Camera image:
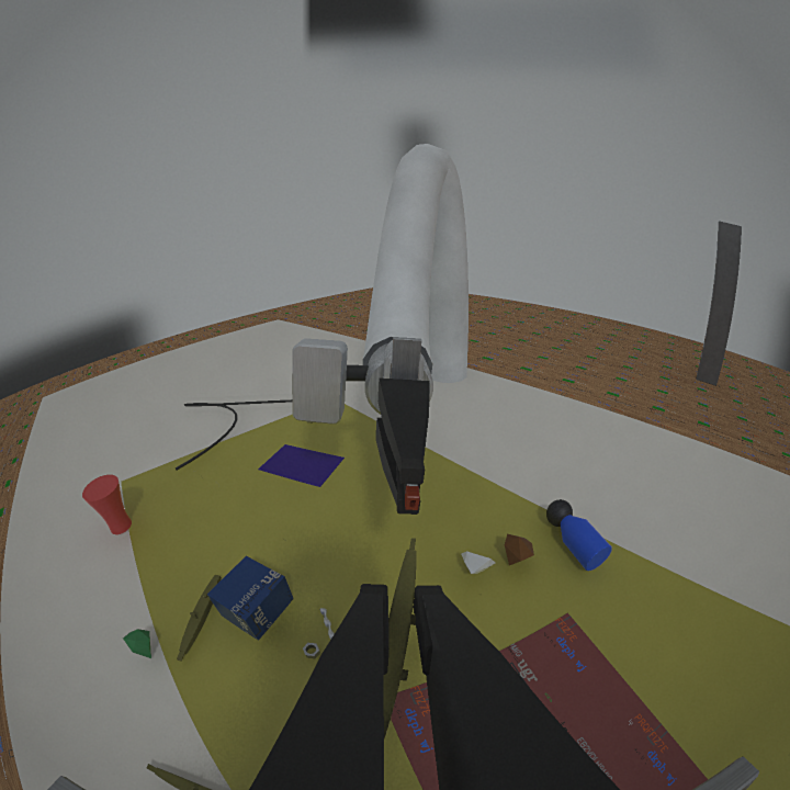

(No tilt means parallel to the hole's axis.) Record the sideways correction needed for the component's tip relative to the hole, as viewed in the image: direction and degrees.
Left, 9°
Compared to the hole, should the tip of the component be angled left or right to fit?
Left.
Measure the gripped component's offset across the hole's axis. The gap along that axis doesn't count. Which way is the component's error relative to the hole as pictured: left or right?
Left
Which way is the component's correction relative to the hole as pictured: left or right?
Right
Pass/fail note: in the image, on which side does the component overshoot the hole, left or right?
Left
